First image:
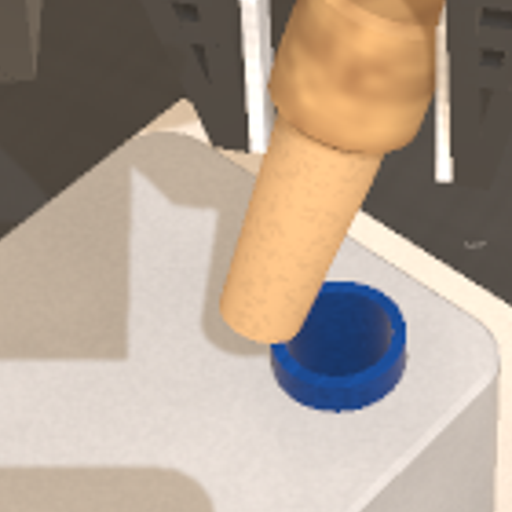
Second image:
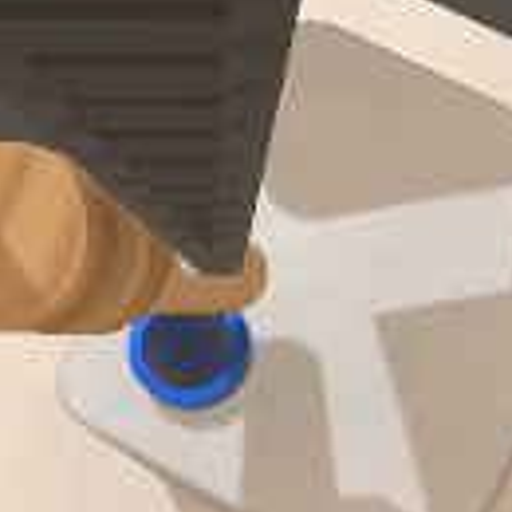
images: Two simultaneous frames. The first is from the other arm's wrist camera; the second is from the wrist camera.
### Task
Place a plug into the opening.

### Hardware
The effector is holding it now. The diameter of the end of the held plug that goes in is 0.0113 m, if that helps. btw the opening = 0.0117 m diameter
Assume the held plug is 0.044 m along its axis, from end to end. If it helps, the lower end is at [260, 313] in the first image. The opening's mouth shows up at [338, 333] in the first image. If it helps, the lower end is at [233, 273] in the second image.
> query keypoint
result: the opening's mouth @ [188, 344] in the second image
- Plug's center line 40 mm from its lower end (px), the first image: [379, 11]
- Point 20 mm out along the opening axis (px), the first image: [334, 211]
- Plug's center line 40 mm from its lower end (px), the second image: [22, 239]
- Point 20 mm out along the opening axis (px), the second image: [150, 295]
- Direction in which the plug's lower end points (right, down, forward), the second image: [0.28, 0.10, 0.96]
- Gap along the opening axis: 9.1 mm
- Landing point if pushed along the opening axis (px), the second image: [245, 296]
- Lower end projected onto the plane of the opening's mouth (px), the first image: [264, 367]

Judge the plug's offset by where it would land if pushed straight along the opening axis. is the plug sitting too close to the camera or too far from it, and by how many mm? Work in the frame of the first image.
too close to the camera, 3.9 mm

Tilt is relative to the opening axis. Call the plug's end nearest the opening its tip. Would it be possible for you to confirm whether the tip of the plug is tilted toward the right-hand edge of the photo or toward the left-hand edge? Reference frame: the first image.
It is tilted toward the left-hand edge.

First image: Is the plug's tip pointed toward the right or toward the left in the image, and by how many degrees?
Toward the left, 19°

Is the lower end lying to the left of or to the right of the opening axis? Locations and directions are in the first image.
Left

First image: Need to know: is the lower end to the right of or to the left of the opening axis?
Left

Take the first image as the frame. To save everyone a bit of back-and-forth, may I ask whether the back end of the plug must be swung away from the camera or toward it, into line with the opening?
Toward

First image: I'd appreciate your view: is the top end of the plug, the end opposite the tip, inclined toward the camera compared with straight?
No
